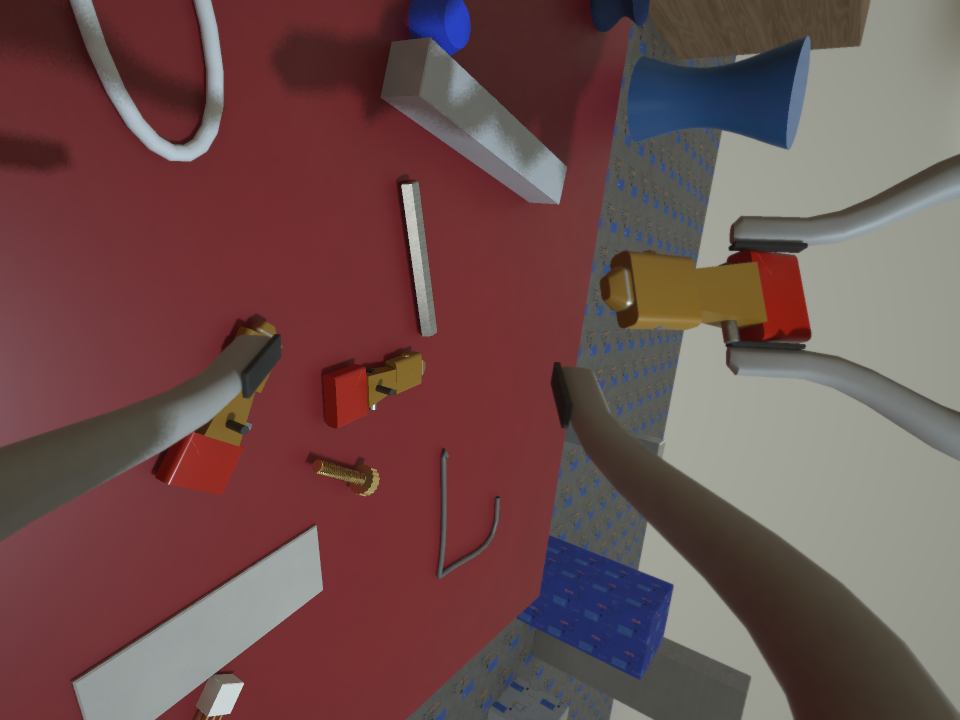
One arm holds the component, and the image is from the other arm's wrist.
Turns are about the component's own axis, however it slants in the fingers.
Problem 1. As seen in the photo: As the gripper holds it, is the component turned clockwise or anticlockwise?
anticlockwise
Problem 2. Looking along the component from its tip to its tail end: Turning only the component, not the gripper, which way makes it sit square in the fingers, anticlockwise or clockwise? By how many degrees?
8° clockwise
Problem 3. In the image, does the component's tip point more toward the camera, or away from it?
toward
